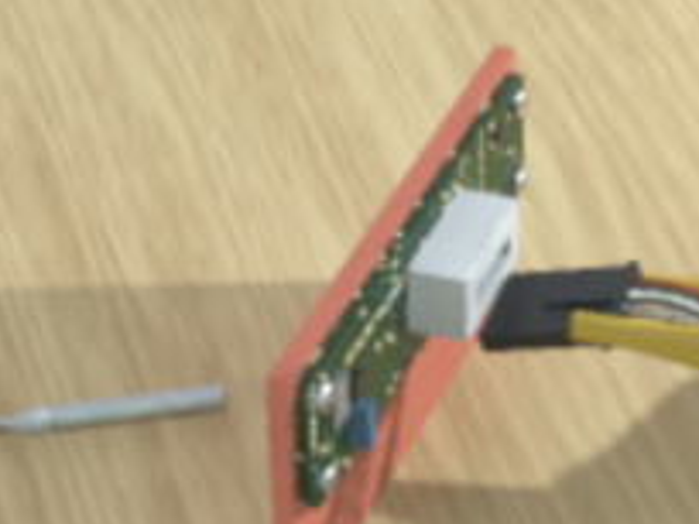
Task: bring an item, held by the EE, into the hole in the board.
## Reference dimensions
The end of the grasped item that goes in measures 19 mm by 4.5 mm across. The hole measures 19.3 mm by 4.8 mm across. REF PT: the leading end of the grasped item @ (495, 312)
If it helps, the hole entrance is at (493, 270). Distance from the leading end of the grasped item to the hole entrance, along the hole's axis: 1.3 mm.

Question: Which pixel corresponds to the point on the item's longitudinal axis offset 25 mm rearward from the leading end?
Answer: (615, 305)
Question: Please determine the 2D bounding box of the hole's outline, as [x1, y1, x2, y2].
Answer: [475, 233, 510, 309]
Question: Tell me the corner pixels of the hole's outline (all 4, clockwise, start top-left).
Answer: (510, 233), (510, 253), (475, 309), (475, 288)
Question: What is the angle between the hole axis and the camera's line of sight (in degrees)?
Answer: 74 degrees
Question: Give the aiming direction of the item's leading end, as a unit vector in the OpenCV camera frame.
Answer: [-0.86, -0.01, 0.51]
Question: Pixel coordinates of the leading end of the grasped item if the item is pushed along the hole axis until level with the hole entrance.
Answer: (488, 311)
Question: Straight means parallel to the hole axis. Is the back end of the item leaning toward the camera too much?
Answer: Yes
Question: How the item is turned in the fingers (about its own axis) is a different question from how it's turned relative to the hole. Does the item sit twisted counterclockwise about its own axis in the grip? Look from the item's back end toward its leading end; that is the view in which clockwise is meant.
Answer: Yes
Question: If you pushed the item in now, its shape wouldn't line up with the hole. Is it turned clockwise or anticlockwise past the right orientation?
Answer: It's turned anticlockwise past it.
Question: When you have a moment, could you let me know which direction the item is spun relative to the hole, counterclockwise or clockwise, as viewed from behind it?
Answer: Counterclockwise
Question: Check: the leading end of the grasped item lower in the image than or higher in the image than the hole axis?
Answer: Lower
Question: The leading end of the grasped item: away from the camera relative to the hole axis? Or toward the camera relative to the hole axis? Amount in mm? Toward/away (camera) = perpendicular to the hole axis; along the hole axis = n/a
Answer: Unclear from this view: probably between 5 mm toward and 5 mm away. A closer look or another angle would help.
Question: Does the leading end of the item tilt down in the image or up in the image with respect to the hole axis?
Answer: Down
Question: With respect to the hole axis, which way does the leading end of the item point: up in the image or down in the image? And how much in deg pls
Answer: Down, 13 degrees
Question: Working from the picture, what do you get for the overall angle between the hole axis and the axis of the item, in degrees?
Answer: 18 degrees
